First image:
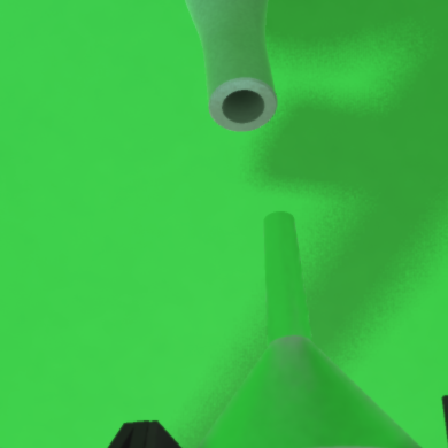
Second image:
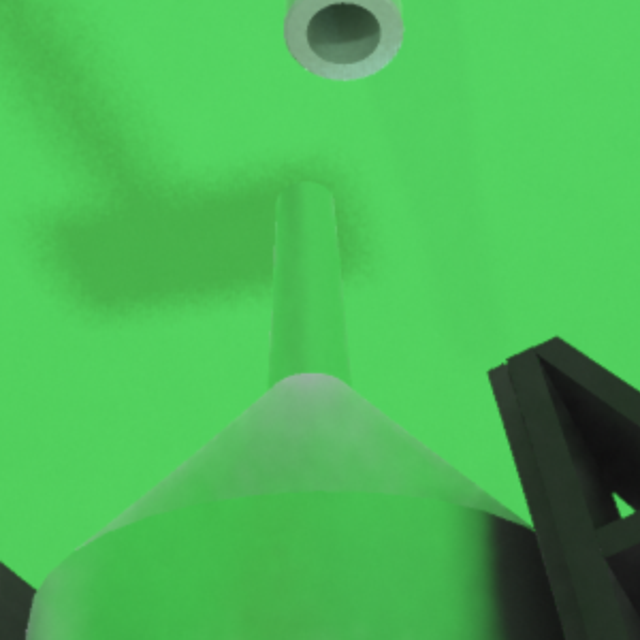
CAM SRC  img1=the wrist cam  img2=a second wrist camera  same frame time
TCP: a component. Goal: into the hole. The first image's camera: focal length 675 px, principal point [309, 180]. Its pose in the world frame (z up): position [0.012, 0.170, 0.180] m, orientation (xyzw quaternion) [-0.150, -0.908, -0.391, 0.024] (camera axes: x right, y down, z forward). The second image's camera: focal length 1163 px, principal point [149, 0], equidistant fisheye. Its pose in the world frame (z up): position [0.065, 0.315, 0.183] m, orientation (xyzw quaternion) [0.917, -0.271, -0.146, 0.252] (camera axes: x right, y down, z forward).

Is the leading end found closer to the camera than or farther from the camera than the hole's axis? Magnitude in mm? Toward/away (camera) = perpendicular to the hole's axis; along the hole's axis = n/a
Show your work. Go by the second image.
The second image: leading end at [305, 203], hole at [343, 34]
The first image: leading end at [278, 221], hole at [243, 106]
Let g be the gap along the axis, d the offset away from the second image's camera, and s the offset to the right in the second image
s ≈ -3.6 mm
In the second image it looks 15.3 mm out along the axis: 0.57 g + 0.82 d + 0.02 s = 15.3
In the first image it looks 19.6 mm out along the axis: 0.63 g - 0.74 d - 0.24 s = 19.6
Solving: g = 28.5 mm, d = -1.1 mm
So: 1.1 mm closer
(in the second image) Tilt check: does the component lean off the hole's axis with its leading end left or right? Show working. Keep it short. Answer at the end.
Leading end at [305, 203]
30 mm back along its center line: [310, 470]
If it were straight, that would be at [290, 481]
The difference has a component of 20.0 px right
At about 13.94 px/mm, that's 20.0 / 13.94 = 1.4 mm
Its tail end leans asin(1.4 / 30) = 3° that way, so its leading end points left
So: Left
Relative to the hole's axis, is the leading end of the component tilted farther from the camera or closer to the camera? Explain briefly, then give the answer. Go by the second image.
If it were straight, the component would be seen about 43° from end-on
It's seen about 40° from end-on
Its tail end leans 43 - 40 = 3° closer to the camera, so its leading end points farther from the camera
So: Farther
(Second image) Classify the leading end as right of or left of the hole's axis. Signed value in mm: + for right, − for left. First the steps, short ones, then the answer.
Leading end at [305, 203], hole at [343, 34]
Gap along the axis ≈ 28.6 mm
Pushed straight in, it lands at [311, 26]
Its miss has a component of 32.3 px left
Scale that way ≈ 9.04 px/mm
Offset = 32.3 / 9.04 = 3.6 mm
So: -3.6
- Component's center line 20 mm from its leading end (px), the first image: [288, 326]
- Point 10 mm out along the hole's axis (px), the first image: [248, 141]
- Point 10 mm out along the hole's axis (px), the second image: [344, 88]
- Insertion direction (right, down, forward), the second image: [0.13, -0.54, 0.83]
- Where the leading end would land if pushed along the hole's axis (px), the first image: [260, 112]
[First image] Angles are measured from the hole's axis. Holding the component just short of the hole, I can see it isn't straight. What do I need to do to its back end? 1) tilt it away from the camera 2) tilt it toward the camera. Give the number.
2
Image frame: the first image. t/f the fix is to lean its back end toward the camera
true
